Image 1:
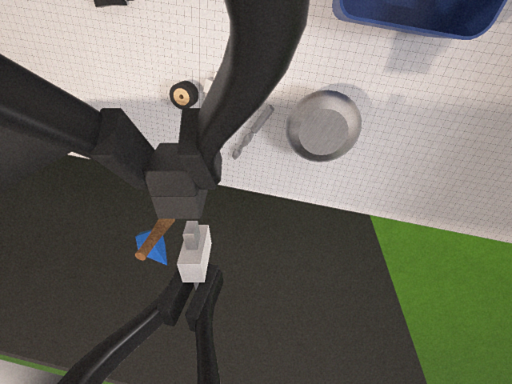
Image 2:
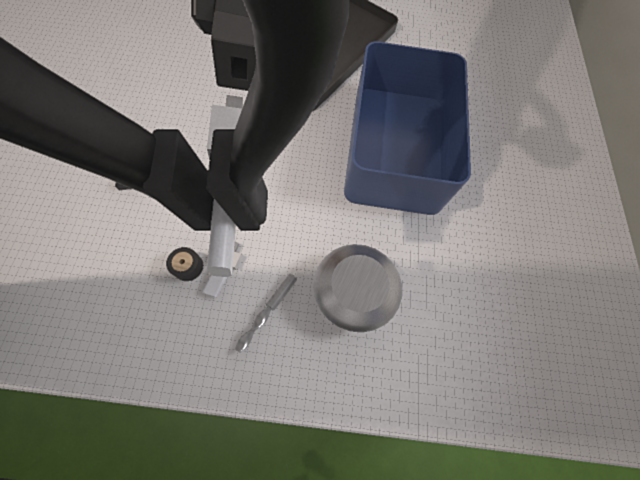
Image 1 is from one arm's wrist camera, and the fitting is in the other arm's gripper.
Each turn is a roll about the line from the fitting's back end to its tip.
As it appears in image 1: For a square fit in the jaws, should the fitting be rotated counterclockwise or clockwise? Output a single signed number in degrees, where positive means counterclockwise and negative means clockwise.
-13
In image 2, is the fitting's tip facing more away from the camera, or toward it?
away
